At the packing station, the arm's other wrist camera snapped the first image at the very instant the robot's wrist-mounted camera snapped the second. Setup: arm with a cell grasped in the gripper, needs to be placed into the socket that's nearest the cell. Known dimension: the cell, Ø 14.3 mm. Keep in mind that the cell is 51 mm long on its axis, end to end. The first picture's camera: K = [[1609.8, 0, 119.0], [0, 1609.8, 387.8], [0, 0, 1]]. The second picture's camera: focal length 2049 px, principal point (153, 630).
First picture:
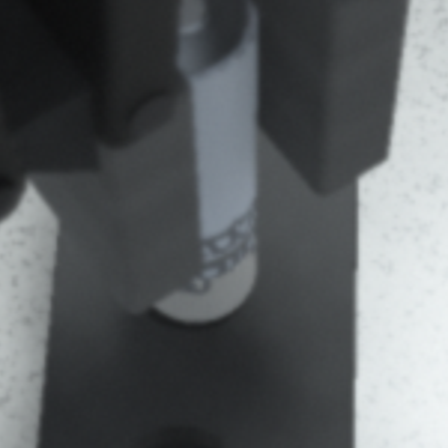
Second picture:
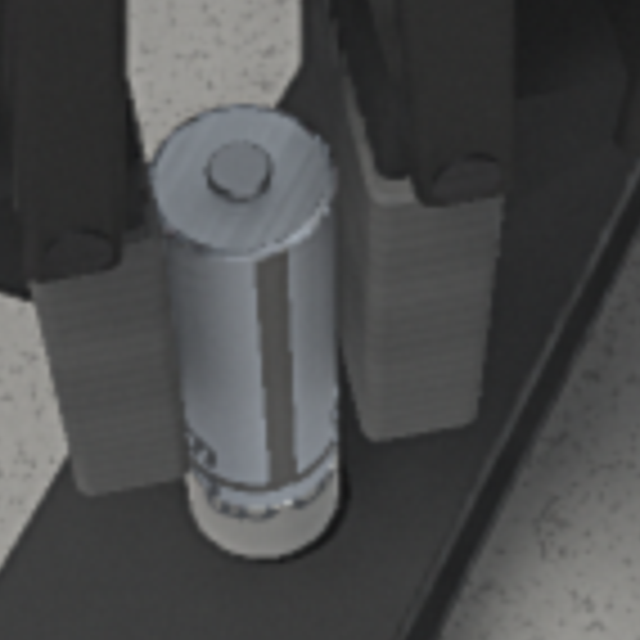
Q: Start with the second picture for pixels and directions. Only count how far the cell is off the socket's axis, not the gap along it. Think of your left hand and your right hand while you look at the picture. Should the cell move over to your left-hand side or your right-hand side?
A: It should move over to the right-hand side.
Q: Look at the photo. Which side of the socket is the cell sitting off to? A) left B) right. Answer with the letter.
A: A
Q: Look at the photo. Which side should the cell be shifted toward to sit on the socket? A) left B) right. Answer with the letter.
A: B
